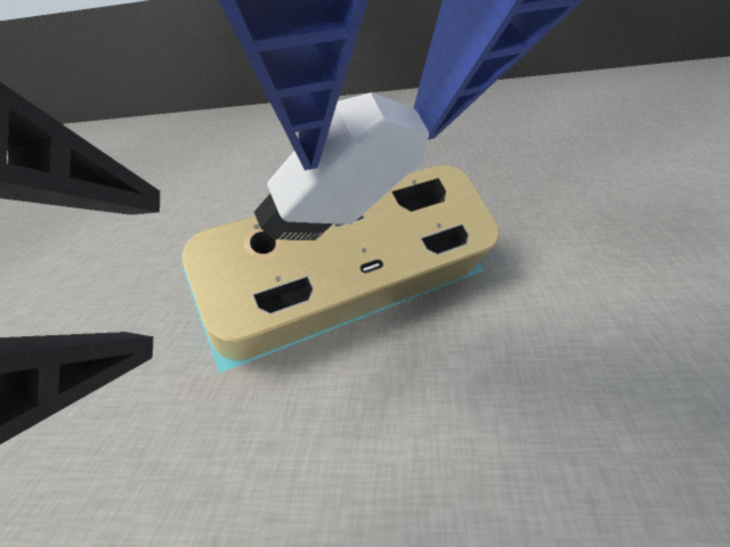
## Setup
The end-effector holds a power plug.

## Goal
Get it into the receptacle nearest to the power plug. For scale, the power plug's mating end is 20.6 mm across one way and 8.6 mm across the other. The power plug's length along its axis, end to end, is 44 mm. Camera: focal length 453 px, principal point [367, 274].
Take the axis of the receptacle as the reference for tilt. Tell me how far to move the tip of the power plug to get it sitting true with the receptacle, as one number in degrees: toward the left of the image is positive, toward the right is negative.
-29°
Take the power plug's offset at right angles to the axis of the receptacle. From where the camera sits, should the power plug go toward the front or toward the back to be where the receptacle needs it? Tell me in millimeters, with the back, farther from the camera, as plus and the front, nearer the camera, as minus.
-1 mm
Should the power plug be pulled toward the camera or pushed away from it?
pulled
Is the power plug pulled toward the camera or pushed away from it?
pushed
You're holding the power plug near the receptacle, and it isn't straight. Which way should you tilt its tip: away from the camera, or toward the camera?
away
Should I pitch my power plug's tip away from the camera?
Yes.
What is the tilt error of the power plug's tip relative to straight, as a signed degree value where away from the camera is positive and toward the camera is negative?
-14°
